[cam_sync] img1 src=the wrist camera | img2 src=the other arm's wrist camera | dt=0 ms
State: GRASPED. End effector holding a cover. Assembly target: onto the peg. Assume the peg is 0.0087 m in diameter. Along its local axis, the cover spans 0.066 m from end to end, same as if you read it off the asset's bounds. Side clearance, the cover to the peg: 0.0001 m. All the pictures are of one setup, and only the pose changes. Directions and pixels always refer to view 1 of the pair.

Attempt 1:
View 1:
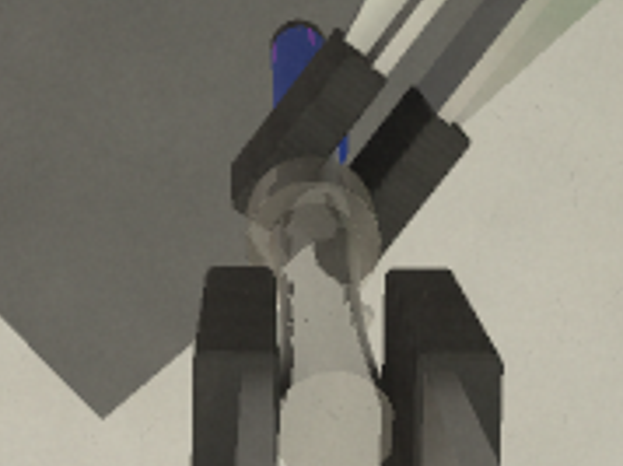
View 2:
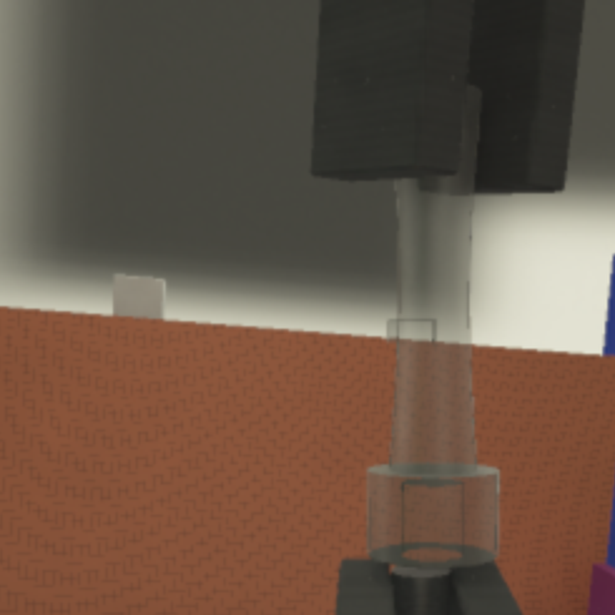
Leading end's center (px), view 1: [310, 216]
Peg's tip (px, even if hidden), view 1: [321, 214]
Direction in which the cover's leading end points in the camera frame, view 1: [-0.02, -0.25, 0.97]

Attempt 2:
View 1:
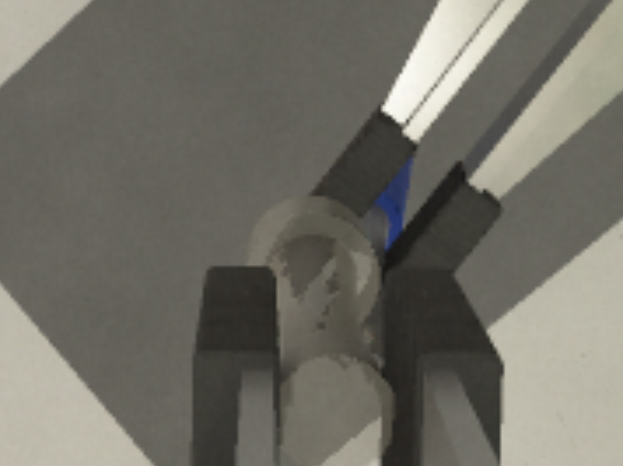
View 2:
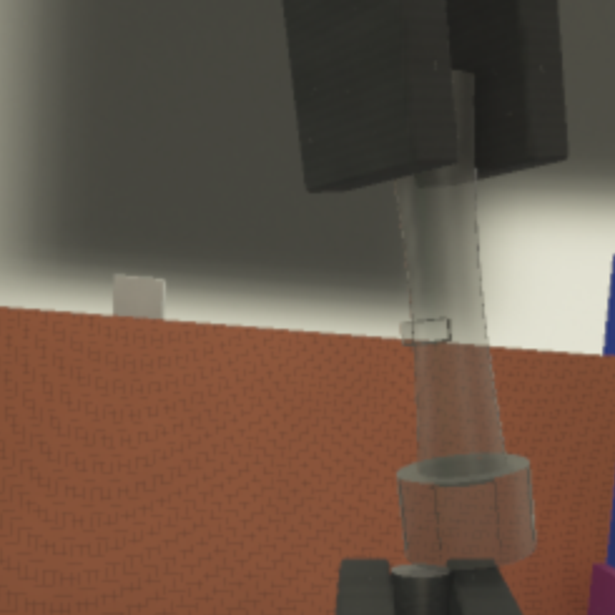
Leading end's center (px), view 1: [309, 256]
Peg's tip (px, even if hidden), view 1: [351, 278]
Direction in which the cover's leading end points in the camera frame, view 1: [-0.02, -0.13, 0.99]

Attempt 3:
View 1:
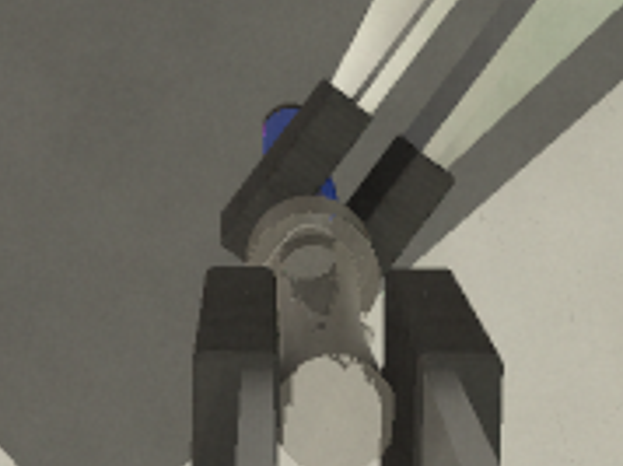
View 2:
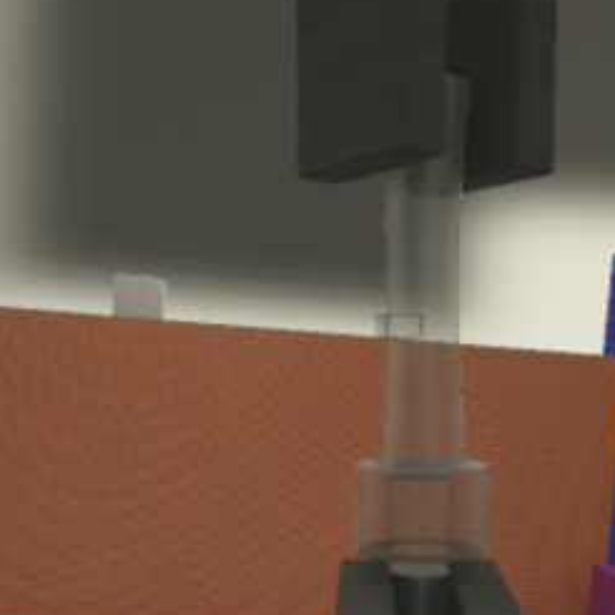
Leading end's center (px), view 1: [309, 256]
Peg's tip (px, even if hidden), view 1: [308, 251]
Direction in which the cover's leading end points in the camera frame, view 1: [-0.02, -0.13, 0.99]

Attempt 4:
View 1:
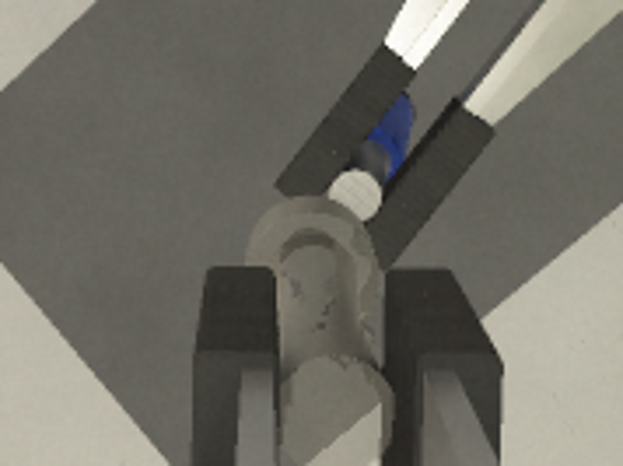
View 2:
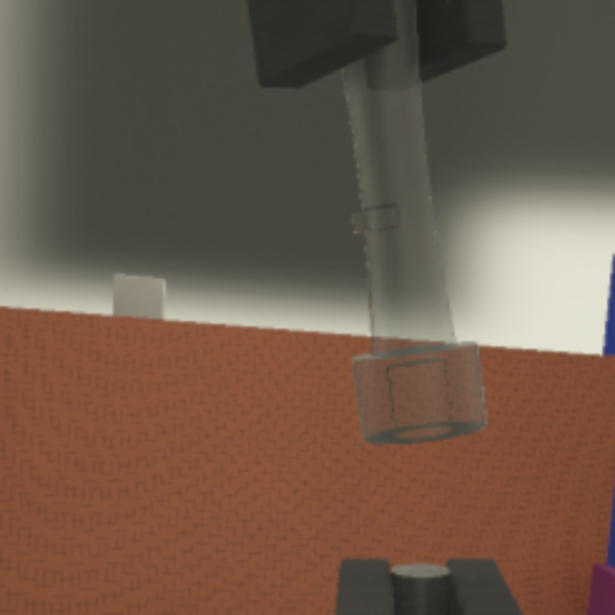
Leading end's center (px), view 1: [309, 256]
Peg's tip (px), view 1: [355, 196]
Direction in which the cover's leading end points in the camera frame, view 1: [-0.02, -0.13, 0.99]

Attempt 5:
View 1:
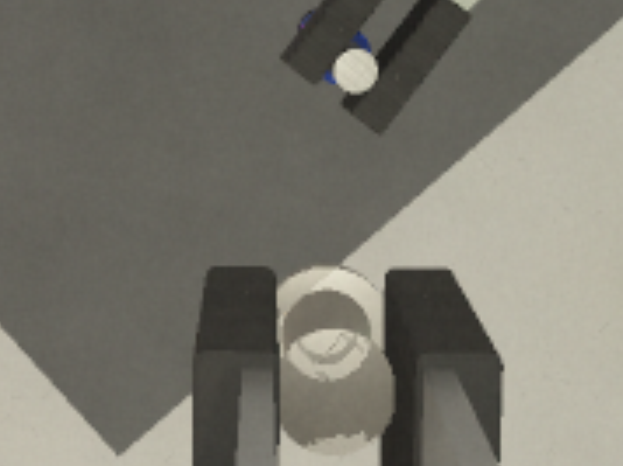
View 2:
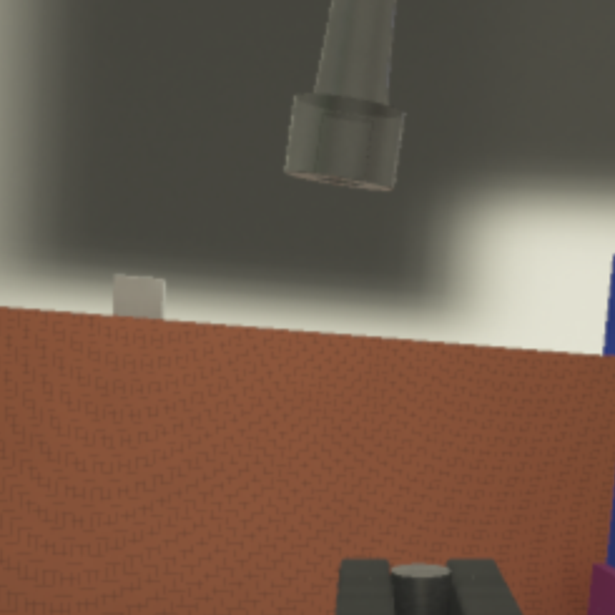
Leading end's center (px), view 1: [325, 325]
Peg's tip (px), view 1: [355, 71]
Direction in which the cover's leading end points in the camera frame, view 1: [0.02, 0.06, 1.00]
